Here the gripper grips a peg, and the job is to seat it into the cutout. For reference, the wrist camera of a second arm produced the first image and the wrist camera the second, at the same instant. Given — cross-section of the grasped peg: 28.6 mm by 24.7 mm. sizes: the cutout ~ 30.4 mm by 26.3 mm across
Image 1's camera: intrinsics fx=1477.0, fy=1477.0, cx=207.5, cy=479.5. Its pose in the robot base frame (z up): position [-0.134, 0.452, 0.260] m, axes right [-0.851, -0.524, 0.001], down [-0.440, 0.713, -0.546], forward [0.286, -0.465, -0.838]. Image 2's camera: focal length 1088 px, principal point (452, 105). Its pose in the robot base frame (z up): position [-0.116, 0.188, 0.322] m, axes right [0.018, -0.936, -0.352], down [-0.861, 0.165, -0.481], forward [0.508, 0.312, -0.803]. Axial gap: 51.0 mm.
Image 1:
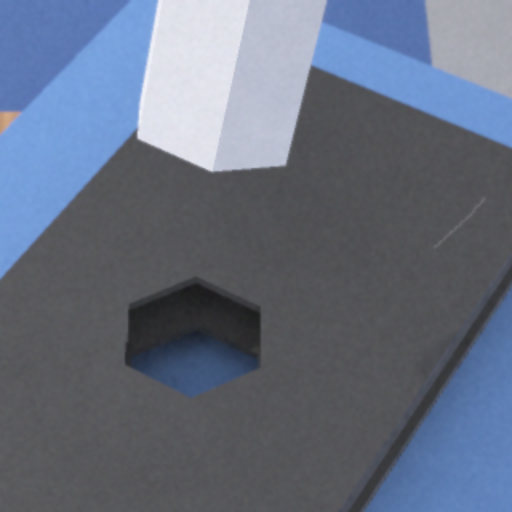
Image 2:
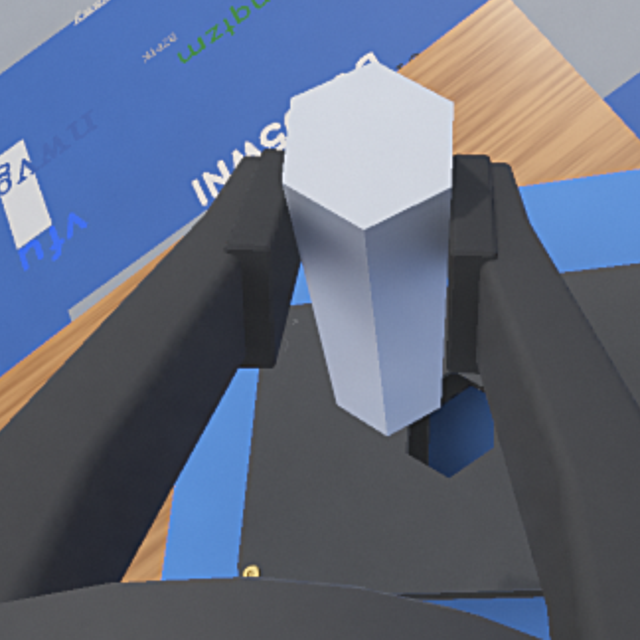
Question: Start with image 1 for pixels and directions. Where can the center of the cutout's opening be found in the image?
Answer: (193, 335)
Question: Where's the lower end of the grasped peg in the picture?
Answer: (211, 133)
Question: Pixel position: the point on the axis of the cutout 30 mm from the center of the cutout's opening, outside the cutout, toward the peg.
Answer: (192, 229)
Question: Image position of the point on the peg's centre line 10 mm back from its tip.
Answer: (223, 77)
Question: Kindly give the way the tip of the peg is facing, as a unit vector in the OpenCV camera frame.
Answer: [-0.19, 0.77, 0.60]
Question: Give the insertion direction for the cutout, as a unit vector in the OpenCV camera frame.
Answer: [0.00, 0.55, 0.84]
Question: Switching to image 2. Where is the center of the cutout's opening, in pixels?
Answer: (450, 422)
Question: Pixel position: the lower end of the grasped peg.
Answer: (390, 376)
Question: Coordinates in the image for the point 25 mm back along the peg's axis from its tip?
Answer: (387, 343)
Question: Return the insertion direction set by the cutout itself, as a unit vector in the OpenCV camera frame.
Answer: [0.35, 0.48, 0.80]
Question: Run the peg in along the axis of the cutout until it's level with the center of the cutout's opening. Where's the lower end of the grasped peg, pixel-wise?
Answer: (462, 427)
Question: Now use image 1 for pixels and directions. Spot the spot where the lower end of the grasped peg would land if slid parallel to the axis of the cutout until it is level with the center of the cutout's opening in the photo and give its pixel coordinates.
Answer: (210, 325)
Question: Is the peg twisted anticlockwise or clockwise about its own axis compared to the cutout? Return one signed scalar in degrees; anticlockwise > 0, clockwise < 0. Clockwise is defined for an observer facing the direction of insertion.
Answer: 0
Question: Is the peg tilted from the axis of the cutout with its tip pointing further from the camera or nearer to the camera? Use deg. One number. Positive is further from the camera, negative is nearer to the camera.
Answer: -19
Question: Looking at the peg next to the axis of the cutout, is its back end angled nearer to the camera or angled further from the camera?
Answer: Further
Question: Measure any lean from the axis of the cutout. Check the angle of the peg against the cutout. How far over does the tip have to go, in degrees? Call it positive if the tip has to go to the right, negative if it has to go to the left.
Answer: +11°
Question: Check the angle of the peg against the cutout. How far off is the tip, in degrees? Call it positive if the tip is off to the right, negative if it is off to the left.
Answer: -11°
